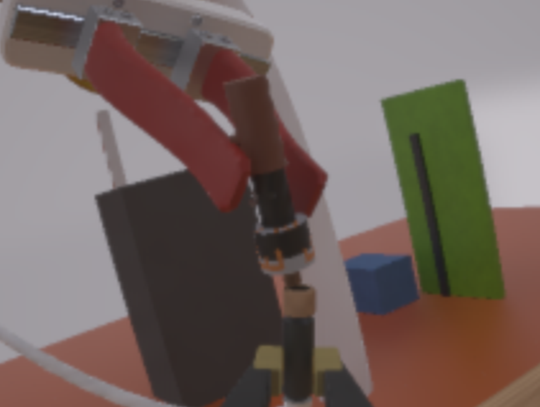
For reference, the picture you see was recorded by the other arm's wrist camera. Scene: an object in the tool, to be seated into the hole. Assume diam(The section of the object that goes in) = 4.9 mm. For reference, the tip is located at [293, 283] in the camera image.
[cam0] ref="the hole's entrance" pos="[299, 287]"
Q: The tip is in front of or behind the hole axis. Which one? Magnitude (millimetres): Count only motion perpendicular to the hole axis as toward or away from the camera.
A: Hard to tell from this view: somewhere between 3 mm in front and 8 mm behind. A closer look or another angle would help.
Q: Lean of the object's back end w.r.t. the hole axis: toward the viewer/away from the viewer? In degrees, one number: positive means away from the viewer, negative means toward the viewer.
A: -9
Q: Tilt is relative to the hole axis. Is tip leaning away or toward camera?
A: away
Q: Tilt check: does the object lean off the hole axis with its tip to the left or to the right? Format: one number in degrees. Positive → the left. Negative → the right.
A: -13
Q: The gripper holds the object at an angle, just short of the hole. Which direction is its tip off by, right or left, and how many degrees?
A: Right, 13 degrees
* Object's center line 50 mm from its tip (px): [250, 100]
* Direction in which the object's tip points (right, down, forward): [0.22, 0.89, 0.40]
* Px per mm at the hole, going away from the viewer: 1.0
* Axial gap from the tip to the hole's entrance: 1 mm
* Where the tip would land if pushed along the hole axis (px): [293, 285]
